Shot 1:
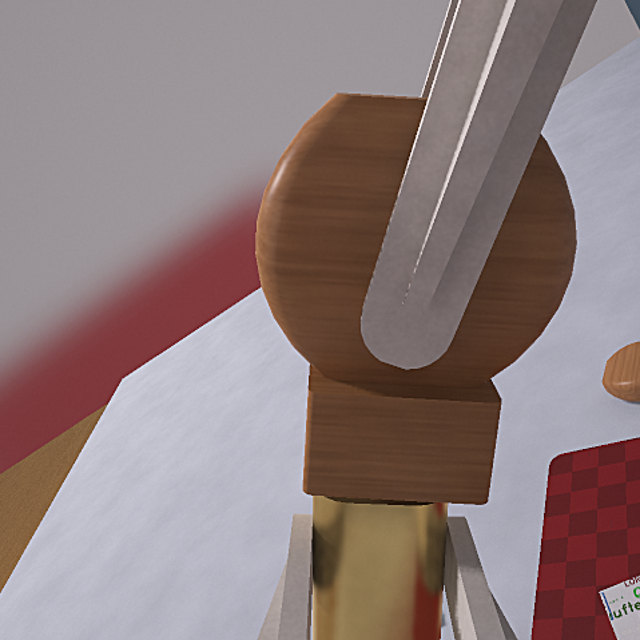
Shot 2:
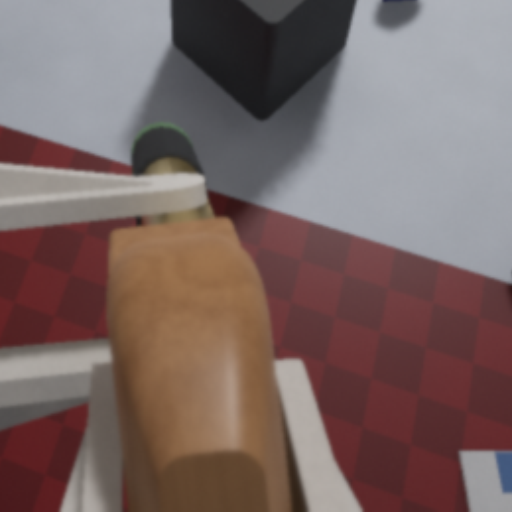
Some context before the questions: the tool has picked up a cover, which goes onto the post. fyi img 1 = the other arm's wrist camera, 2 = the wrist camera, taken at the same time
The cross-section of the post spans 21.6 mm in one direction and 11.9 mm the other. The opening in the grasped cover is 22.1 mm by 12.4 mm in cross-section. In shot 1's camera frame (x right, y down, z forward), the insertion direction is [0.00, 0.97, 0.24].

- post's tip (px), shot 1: (380, 480)
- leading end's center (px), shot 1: (390, 466)
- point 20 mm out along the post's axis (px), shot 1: (383, 364)
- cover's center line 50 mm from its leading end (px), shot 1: (420, 142)
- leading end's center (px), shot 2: (180, 320)
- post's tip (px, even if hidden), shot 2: (190, 299)
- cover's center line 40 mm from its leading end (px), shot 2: (207, 487)
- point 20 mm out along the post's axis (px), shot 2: (202, 353)
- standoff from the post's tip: 3.7 mm
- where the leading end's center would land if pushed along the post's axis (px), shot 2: (179, 311)
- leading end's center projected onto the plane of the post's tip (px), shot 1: (389, 487)

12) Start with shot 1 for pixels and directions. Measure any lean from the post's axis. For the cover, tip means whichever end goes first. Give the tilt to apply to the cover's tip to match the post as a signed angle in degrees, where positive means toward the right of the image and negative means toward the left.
+3°

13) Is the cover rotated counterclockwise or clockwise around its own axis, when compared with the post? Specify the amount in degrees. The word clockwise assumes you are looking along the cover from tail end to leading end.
counterclockwise, 3°

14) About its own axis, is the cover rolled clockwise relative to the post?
no

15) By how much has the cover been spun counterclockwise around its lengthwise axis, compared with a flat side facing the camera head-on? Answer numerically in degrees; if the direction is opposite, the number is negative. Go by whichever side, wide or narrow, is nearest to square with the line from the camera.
8

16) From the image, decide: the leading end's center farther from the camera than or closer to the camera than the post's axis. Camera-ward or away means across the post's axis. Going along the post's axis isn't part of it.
closer

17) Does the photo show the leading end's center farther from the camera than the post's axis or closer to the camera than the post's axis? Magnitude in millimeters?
closer, 1.6 mm

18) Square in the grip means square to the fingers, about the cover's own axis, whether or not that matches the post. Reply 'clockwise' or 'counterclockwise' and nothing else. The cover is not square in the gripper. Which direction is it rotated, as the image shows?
counterclockwise

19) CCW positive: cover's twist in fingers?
+5°

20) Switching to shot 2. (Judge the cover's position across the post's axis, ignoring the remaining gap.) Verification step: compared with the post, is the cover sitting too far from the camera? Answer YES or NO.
YES

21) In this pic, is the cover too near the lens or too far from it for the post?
Too far

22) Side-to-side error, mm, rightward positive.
-1.8 mm

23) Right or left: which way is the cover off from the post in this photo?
It's off to the left.

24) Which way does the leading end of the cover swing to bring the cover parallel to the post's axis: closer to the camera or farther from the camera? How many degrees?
farther, 3°

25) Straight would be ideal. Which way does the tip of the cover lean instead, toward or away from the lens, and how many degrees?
Toward the lens, 3°
